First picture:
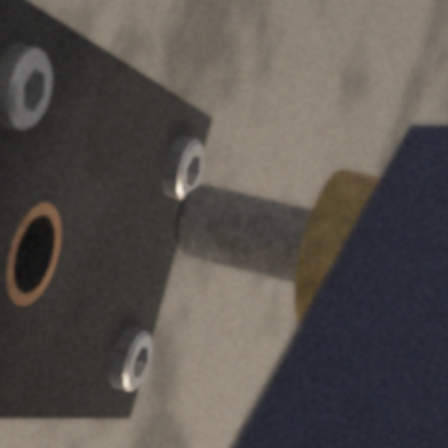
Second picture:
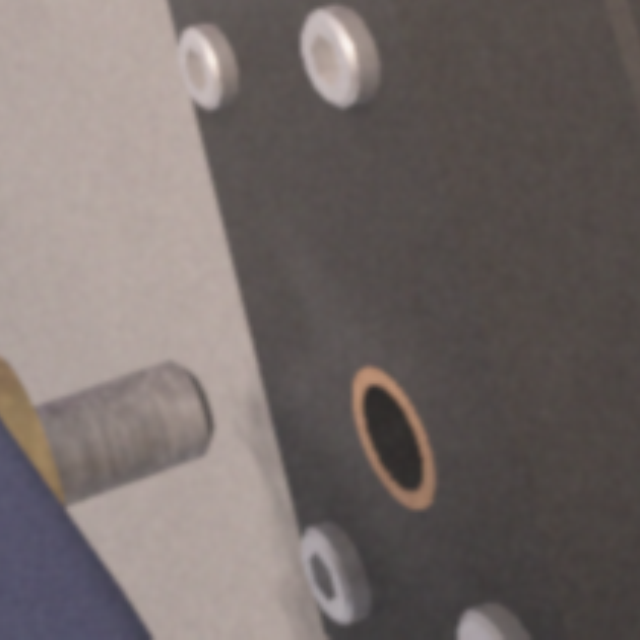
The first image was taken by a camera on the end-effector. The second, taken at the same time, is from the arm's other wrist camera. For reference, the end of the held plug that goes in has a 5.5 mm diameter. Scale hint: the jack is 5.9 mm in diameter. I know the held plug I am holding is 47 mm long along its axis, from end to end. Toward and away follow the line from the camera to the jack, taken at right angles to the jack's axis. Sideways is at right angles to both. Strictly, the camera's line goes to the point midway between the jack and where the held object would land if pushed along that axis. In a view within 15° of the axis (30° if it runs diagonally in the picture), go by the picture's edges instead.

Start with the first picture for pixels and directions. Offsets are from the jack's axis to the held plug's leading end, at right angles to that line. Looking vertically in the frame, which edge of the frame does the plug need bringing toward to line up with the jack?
The bottom edge

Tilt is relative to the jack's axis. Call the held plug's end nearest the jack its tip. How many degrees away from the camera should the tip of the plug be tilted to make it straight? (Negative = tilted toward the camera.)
-2.0°

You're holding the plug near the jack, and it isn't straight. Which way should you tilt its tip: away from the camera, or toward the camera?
toward

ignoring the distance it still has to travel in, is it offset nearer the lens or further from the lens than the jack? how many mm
further from the lens, 3.5 mm

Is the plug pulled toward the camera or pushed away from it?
pushed
